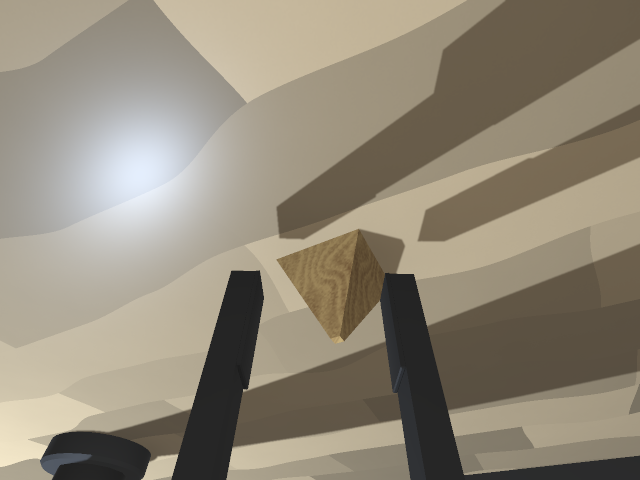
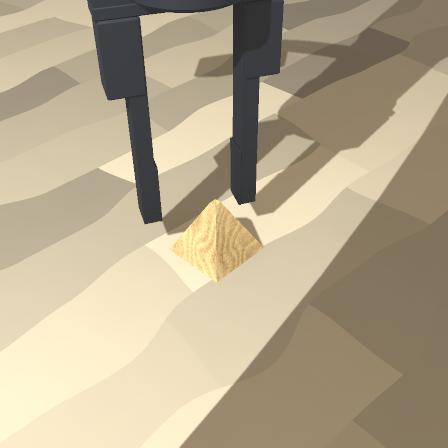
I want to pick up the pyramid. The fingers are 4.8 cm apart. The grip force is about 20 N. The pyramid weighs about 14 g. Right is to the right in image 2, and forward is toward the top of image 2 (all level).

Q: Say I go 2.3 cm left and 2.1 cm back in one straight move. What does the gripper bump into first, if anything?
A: The pyramid
